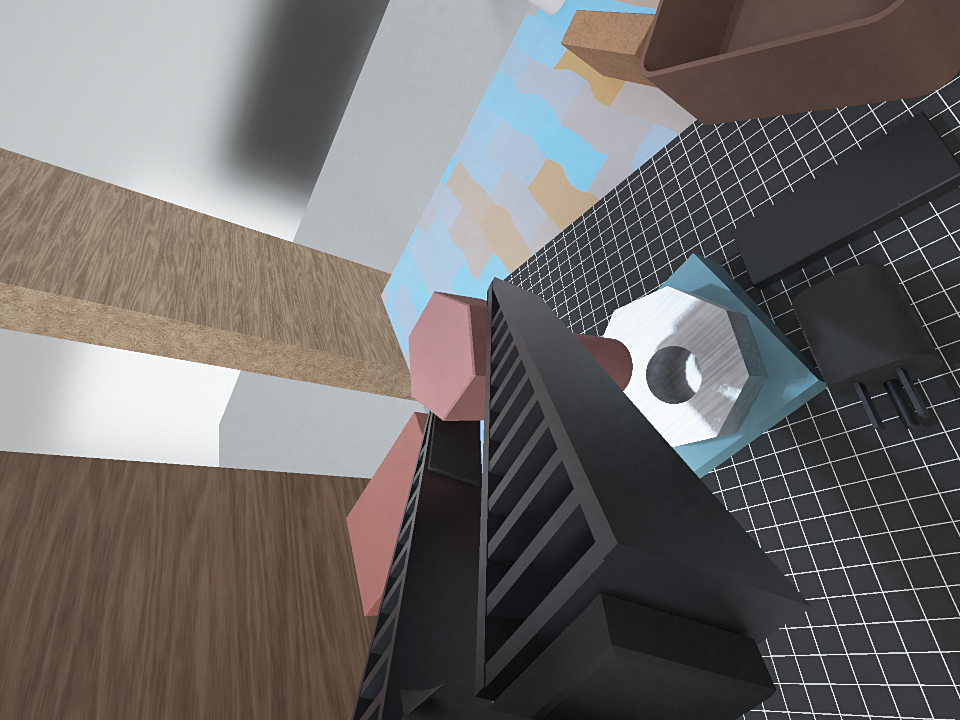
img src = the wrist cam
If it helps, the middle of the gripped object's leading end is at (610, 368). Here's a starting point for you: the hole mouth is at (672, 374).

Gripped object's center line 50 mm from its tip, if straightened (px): (526, 365)
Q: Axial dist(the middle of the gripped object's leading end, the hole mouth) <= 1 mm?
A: No
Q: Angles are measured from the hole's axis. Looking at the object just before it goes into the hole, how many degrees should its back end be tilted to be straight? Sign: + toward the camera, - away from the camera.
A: +8°
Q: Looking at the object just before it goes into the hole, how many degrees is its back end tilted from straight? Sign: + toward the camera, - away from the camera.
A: -8°
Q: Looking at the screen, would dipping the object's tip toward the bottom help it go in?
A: No
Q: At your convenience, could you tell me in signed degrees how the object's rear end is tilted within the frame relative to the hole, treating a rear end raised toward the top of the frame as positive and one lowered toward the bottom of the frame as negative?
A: +2°
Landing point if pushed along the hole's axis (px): (650, 369)
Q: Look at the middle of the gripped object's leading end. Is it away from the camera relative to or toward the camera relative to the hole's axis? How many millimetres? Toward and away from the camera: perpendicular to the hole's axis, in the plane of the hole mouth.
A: Away, 10.1 mm
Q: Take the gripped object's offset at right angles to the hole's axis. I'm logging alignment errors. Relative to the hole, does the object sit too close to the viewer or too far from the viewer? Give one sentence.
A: It sits too far from the viewer.
